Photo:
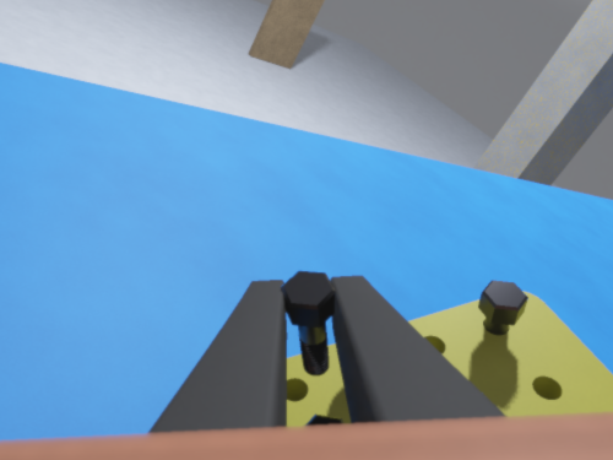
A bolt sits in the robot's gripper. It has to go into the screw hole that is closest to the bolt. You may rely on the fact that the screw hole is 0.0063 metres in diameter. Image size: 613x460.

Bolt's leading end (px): (316,365)
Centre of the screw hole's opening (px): (294,389)
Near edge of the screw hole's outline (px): (295,401)
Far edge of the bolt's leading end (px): (315,354)
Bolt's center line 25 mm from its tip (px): (308,289)
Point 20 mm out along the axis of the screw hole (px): (290,334)
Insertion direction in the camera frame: [0.05, 0.77, 0.63]
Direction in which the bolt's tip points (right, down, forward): [0.10, 0.75, 0.66]
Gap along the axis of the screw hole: 10.8 mm
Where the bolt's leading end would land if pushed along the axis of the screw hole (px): (317,393)
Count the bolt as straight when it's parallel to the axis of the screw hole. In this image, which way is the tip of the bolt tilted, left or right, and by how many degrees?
Right, 3 degrees
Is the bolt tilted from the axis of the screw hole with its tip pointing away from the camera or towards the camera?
Away
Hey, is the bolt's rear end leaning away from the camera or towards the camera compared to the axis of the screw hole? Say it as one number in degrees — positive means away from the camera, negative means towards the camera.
-2
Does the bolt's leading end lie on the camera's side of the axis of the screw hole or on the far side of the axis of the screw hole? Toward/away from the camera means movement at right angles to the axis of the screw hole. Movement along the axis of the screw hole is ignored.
Camera's side
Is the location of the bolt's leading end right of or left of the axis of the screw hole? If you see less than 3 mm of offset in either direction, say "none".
Right
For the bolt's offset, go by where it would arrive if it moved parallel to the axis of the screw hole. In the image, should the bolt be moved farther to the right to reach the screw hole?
No
